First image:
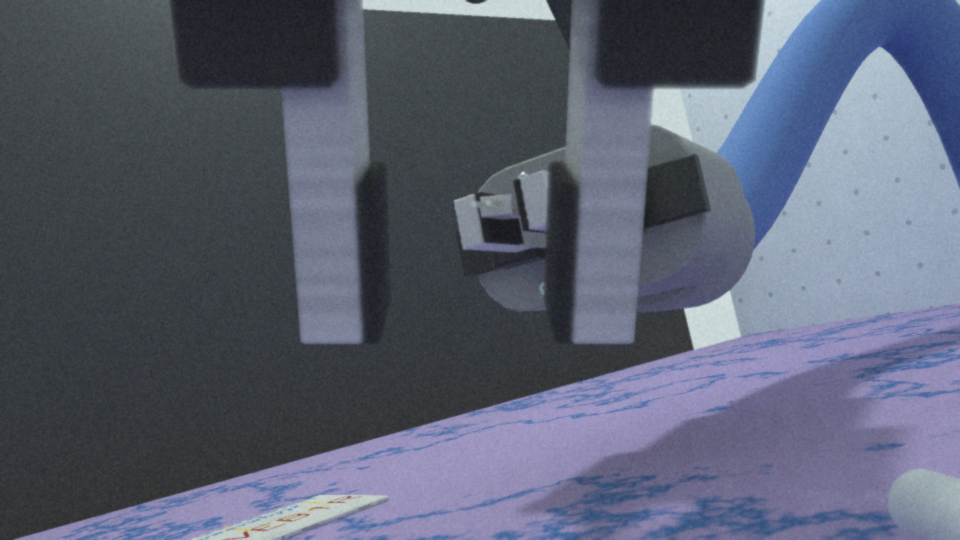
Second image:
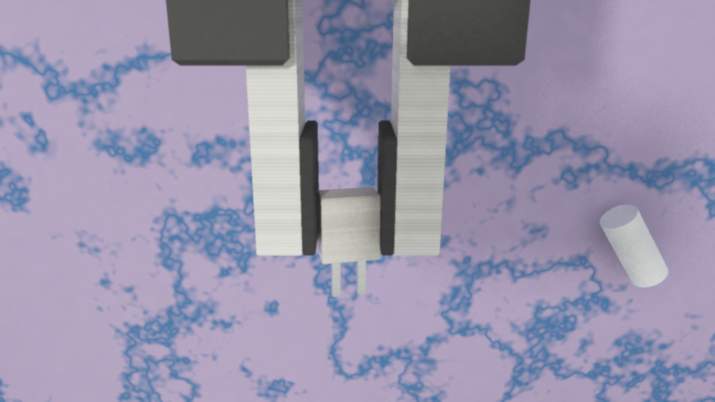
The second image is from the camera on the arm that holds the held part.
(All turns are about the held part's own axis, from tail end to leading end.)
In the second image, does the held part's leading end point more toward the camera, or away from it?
away
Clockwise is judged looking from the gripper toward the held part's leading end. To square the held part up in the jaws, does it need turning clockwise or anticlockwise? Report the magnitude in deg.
11° clockwise
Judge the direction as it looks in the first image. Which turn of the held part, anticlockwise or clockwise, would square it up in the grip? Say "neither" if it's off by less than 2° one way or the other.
anticlockwise
